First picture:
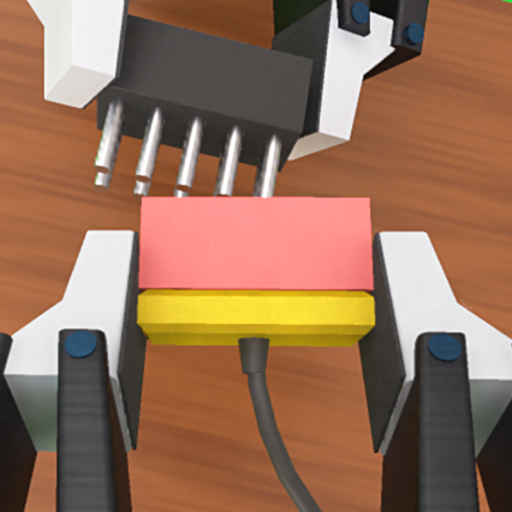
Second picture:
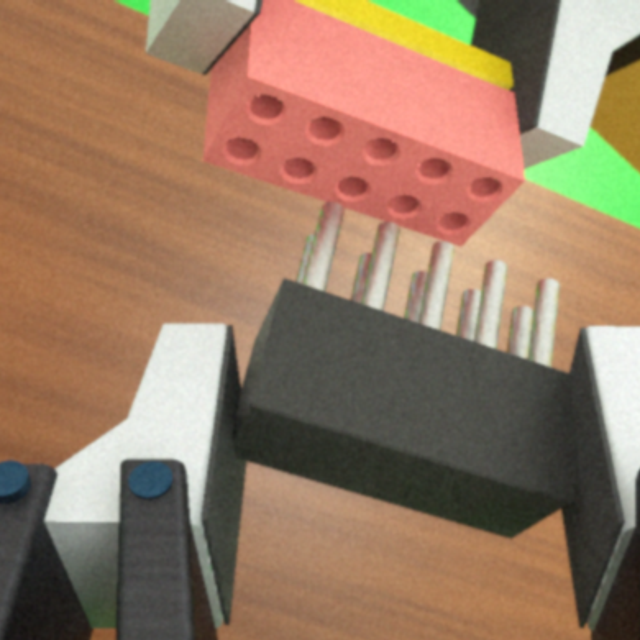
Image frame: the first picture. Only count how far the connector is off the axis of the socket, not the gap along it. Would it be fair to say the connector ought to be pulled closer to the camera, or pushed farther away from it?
pulled
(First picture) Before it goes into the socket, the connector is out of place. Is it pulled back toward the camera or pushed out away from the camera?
Pushed out
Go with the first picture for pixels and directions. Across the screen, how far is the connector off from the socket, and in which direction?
13.9 mm to the left
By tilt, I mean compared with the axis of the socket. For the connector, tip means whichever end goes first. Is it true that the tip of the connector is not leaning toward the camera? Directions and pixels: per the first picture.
No
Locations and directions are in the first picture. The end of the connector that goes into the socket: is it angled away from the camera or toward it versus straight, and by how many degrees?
Toward the camera, 7°
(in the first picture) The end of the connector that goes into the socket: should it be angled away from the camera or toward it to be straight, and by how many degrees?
Away from the camera, 7°
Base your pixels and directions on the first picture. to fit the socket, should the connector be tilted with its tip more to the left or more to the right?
right
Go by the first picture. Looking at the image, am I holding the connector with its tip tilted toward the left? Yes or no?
Yes
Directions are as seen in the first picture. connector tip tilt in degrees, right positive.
-9
